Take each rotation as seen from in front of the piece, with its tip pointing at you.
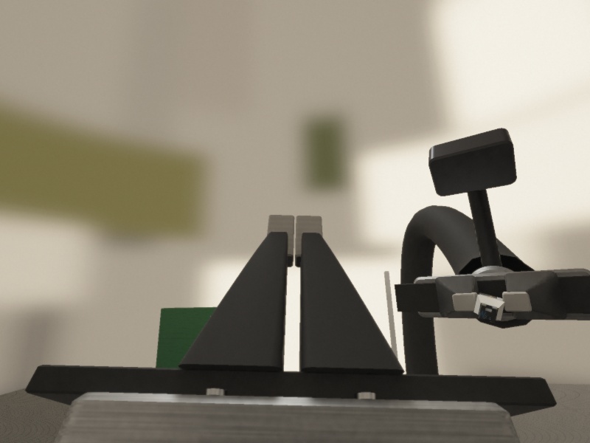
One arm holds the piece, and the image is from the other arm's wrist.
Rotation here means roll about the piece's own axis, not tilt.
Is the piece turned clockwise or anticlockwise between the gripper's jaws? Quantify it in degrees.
19 degrees clockwise
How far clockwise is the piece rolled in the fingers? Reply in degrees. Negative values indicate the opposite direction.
19
